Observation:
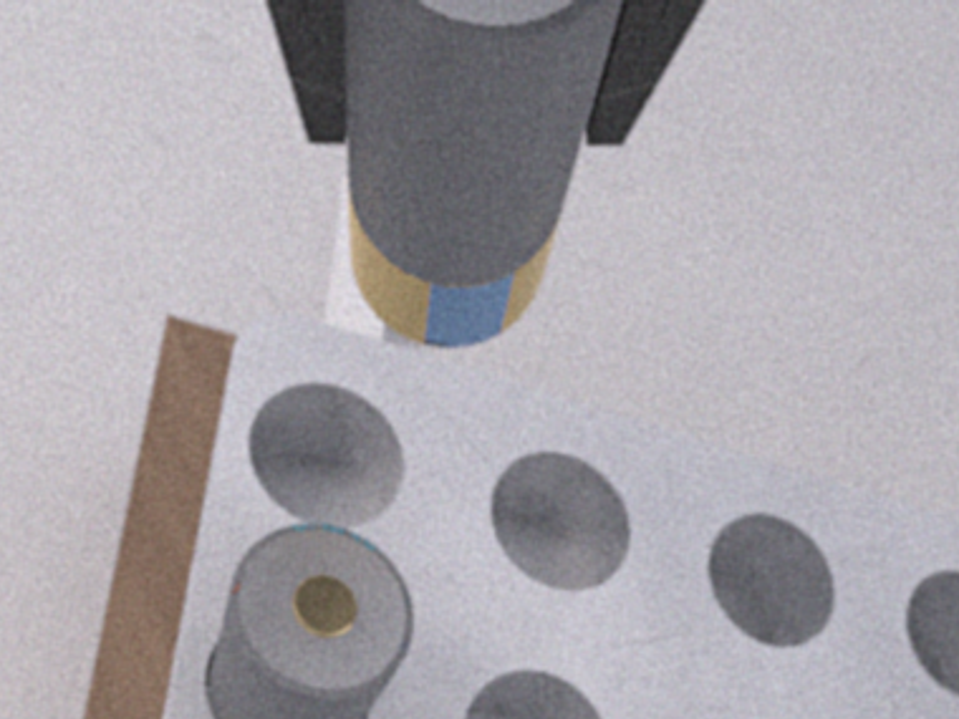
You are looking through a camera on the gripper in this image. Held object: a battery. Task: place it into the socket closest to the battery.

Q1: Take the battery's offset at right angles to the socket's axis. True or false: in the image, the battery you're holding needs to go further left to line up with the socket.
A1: True

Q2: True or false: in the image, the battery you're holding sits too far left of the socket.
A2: False

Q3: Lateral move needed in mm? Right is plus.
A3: -6.3 mm

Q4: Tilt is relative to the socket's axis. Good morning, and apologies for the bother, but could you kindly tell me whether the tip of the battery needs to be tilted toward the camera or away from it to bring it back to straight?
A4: Toward

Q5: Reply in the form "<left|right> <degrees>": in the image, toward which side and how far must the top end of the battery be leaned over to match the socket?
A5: right 9

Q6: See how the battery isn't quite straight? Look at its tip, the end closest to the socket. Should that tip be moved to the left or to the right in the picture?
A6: Left

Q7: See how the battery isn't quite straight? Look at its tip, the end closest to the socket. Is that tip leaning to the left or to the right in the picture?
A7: Right
